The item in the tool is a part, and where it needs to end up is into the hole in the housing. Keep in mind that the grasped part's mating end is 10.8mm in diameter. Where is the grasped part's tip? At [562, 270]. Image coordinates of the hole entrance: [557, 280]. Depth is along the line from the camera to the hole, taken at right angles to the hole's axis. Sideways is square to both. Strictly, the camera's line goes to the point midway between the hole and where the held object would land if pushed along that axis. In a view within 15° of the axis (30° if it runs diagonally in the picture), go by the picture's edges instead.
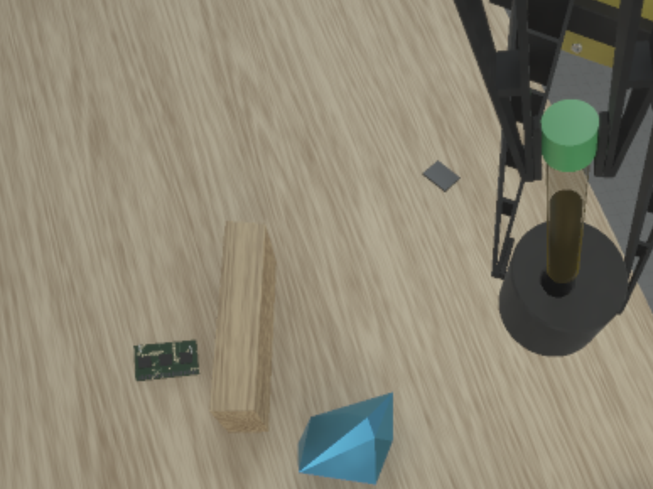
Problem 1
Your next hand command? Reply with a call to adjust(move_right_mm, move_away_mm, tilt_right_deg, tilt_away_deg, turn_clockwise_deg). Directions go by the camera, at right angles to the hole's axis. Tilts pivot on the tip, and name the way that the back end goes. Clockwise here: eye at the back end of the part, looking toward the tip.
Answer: adjust(0.2, -0.4, 15, 2, 0)

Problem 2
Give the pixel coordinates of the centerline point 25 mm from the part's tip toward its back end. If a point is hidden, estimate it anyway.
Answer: [565, 223]

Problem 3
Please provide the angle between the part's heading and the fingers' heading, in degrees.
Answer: 0

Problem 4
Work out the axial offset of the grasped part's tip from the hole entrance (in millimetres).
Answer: 7.0

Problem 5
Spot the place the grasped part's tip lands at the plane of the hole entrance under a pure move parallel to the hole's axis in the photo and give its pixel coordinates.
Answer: [557, 279]

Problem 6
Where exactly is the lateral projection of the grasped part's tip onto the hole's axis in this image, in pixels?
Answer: [562, 271]

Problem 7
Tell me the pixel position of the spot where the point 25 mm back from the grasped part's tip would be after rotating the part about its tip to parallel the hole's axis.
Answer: [585, 231]
